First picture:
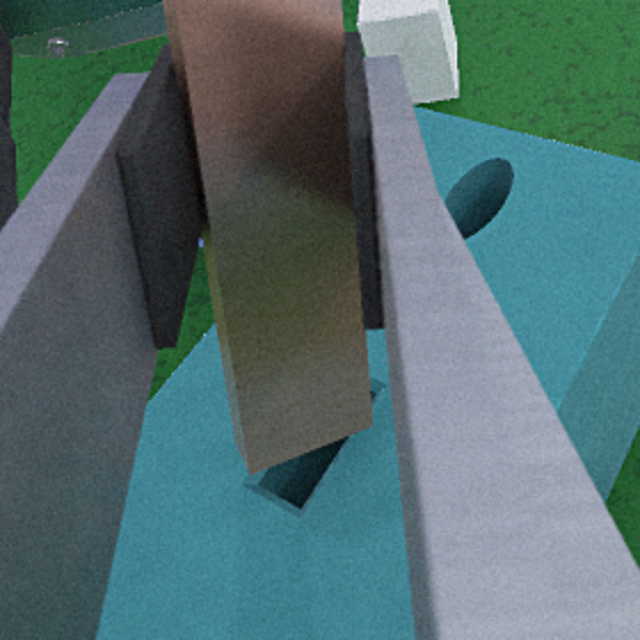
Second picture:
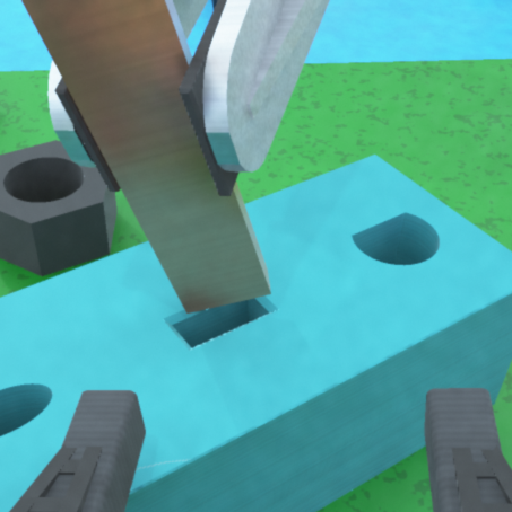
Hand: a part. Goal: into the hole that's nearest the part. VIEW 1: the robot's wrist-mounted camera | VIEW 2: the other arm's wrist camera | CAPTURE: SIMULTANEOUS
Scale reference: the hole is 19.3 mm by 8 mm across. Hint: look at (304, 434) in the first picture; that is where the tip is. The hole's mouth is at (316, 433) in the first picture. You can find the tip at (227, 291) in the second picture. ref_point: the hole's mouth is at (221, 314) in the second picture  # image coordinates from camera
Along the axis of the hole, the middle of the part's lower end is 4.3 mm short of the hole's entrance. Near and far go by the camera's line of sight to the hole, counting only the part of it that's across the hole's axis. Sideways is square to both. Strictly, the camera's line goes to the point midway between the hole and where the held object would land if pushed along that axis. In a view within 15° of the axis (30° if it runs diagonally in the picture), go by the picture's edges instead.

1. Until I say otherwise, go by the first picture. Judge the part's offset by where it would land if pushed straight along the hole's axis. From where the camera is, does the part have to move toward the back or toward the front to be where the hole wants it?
back
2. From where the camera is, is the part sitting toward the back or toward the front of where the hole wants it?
front
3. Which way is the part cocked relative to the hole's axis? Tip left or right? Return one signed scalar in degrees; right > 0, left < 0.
-16
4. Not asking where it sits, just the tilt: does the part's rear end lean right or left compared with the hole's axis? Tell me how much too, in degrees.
16° right
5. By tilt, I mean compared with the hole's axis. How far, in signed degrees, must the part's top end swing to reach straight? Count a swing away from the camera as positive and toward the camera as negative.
-9°
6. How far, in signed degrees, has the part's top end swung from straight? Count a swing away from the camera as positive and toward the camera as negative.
+9°
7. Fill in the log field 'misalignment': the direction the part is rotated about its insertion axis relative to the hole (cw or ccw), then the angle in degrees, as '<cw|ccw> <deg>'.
cw 29
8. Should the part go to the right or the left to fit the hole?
It should go to the right.
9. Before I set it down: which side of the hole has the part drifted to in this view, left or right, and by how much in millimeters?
Left, 1 millimeter
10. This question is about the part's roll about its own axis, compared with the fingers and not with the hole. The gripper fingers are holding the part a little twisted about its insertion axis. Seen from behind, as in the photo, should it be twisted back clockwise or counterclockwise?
Clockwise
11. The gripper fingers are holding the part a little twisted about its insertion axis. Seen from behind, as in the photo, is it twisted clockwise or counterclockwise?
Counterclockwise
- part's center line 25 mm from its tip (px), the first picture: (286, 286)
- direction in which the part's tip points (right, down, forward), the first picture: [0.04, 0.90, 0.43]
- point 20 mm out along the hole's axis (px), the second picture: (221, 238)
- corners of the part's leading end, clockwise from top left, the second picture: (185, 289), (267, 269), (271, 294), (187, 314)
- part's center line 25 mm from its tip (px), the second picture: (192, 211)
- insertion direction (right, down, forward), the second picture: [-0.03, 0.71, 0.71]
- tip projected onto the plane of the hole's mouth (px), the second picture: (227, 306)
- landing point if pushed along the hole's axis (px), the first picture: (313, 450)
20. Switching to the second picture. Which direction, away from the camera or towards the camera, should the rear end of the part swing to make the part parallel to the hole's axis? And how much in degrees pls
11° away
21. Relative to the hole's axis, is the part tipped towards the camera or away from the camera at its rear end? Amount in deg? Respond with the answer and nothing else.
11° towards
